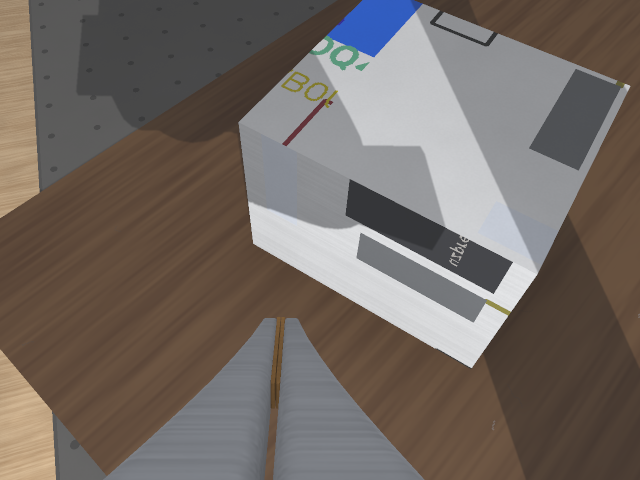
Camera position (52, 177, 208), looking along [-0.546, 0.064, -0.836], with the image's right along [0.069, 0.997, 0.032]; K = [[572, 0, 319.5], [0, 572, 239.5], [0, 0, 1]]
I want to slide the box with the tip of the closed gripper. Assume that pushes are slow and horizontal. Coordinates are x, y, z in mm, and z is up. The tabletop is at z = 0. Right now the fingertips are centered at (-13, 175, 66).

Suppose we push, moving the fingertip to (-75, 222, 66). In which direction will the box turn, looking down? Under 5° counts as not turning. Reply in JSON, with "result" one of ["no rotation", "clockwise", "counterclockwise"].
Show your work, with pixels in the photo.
The push goes from (281, 327) to (417, 151).
In the photo, it goes mostly up.
The center of mass is at (422, 172). Projected to the push's height, it's at (438, 117).
The push's line passes through the center of mass.
Pushing up, through the center of mass, slides it with almost no turn.
Answer: {"result": "no rotation"}

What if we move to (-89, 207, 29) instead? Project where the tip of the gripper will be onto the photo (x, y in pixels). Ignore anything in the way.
(358, 186)
